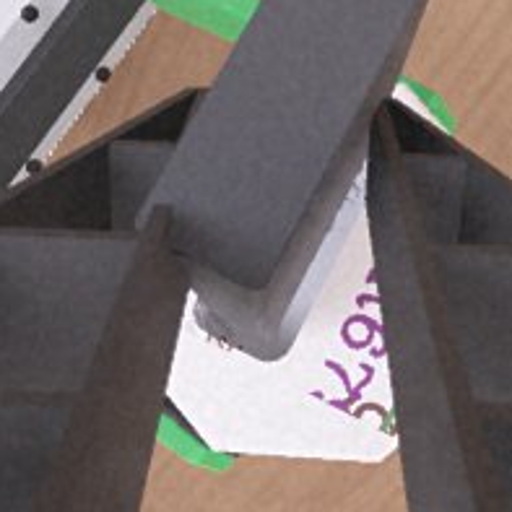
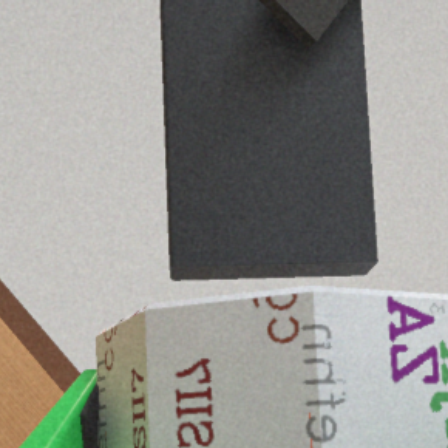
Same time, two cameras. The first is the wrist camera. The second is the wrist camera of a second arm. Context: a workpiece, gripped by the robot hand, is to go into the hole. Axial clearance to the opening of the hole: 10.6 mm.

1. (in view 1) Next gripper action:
It's lined up and straight, so push it straight in.
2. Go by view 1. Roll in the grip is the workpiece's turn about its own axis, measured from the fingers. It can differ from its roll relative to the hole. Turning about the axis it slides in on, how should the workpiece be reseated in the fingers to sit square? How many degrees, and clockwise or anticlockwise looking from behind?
25 degrees anticlockwise
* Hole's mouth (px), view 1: (292, 230)
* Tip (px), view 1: (293, 220)
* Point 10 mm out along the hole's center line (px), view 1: (293, 221)
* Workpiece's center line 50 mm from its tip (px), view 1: (298, 157)
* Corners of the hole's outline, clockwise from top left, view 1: (305, 96), (396, 143), (279, 371), (183, 321)
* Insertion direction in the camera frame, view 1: [-0.09, 0.19, 0.98]
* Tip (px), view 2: (272, 271)
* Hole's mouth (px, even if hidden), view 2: (274, 319)
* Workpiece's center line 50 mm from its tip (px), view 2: (261, 51)
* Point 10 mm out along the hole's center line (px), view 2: (272, 274)
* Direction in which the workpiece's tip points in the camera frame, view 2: [0.05, 0.99, -0.11]
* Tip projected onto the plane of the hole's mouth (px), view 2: (274, 319)
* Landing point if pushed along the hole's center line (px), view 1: (292, 230)
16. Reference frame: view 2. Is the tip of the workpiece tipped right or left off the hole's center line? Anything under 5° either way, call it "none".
none
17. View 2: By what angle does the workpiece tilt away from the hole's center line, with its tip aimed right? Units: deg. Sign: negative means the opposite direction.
0
